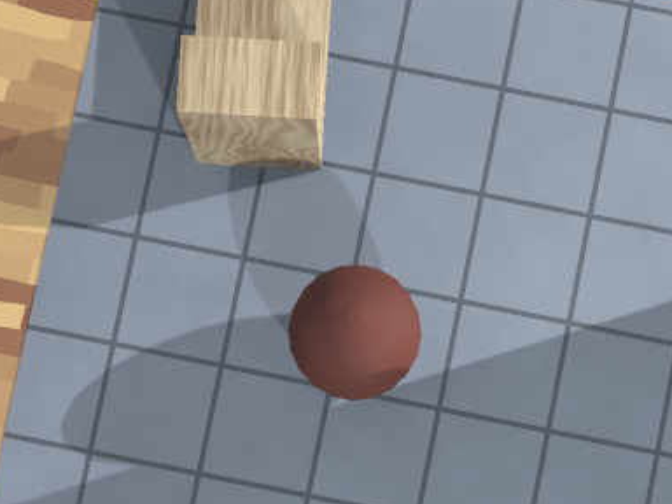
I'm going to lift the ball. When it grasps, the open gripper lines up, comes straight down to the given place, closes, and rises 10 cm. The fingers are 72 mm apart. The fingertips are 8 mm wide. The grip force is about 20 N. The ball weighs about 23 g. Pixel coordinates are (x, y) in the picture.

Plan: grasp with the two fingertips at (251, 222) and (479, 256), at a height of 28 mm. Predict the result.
The fingers miss it, and close on air.
